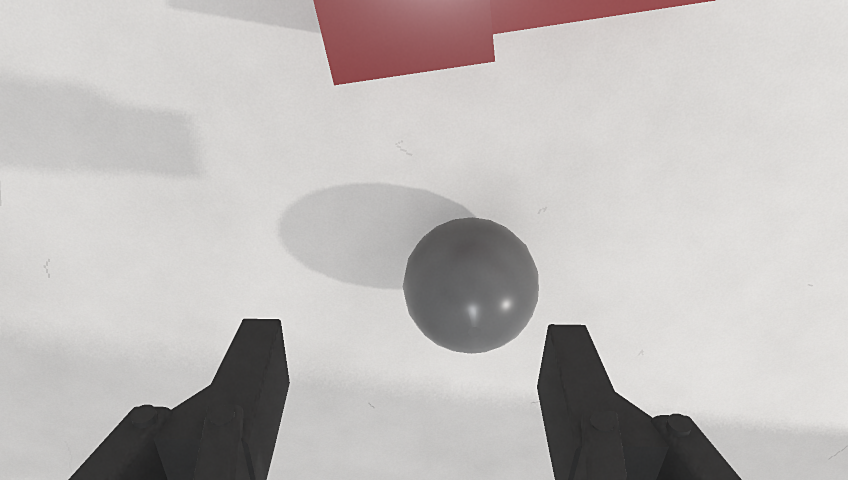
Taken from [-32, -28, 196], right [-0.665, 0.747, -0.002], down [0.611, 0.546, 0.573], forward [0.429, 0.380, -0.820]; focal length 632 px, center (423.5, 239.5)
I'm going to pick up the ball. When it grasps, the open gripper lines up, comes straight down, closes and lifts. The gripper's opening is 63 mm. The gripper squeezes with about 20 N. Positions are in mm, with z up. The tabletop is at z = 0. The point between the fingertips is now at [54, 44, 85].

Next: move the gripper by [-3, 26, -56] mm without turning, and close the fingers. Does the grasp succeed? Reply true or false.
true

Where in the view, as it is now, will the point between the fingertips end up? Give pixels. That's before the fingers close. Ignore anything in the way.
[481, 267]

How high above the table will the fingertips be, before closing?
29 mm

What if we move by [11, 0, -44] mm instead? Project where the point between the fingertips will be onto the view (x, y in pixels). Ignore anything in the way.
[391, 272]

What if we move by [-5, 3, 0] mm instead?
[437, 351]

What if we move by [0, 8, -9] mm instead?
[436, 344]

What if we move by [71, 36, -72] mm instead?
[369, 362]

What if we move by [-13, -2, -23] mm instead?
[441, 263]

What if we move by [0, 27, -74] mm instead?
[474, 241]

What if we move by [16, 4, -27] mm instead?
[390, 323]

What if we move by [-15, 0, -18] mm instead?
[453, 274]
